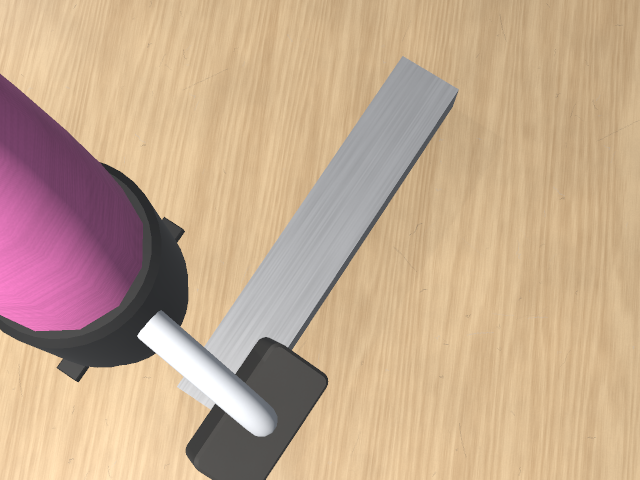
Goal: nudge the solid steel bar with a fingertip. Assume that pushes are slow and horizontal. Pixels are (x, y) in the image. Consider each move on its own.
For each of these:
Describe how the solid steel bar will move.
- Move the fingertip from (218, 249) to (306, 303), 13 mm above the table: It slides, and turns counterclockwise by about 20° (seen from above).
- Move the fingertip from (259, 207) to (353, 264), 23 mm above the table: It slides, and turns counterclockwise by about 20° (seen from above).
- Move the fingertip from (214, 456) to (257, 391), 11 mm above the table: It slides along with almost no turn.
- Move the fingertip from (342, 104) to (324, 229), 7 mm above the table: It slides, and turns clockwise by about 10° (seen from above).
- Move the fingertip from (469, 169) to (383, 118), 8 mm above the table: It slides, and turns counterclockwise by about 15° (seen from above).
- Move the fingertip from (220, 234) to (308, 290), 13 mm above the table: It slides, and turns counterclockwise by about 15° (seen from above).
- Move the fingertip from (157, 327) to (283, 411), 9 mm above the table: It slides, and turns counterclockwise by about 25° (seen from above).
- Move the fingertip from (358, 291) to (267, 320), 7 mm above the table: It slides, and turns clockwise by about 10° (seen from above).
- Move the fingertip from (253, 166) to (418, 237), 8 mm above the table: It slides, and turns clockwise by about 35° (seen from above).
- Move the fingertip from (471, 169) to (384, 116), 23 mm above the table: It slides, and turns counterclockwise by about 15° (seen from above).
